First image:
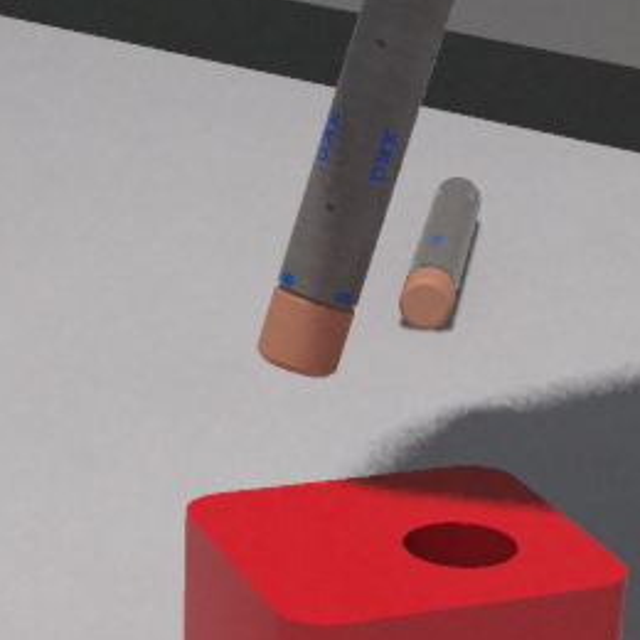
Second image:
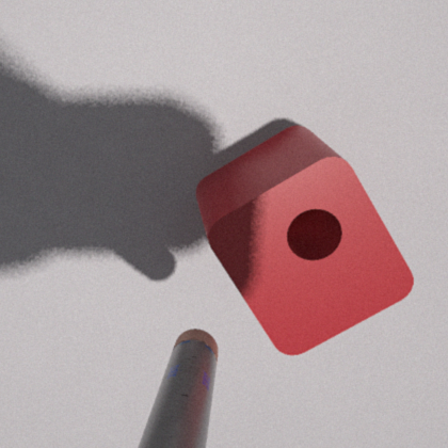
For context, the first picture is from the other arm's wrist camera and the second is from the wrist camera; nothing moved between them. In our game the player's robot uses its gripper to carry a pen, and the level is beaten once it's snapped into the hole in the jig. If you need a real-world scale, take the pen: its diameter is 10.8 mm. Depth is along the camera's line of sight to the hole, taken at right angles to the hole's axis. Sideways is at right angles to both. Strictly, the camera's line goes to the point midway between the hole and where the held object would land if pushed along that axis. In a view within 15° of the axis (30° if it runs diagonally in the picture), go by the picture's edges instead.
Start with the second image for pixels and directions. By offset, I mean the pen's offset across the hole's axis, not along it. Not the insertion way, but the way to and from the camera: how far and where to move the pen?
13.3 mm closer to the camera

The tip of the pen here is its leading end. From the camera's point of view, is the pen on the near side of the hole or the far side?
The far side.

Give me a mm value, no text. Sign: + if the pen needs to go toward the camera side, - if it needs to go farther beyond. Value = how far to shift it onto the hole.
13.3

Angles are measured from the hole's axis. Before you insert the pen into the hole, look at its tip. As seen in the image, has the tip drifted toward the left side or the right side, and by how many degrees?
The right side, 4 degrees

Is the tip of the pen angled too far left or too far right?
Too far right

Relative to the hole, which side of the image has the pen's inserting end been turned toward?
Right

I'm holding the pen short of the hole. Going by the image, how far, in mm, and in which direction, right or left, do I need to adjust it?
37.3 mm, right

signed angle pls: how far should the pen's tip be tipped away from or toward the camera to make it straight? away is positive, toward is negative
-16°

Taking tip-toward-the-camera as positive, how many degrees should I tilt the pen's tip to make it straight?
16 degrees
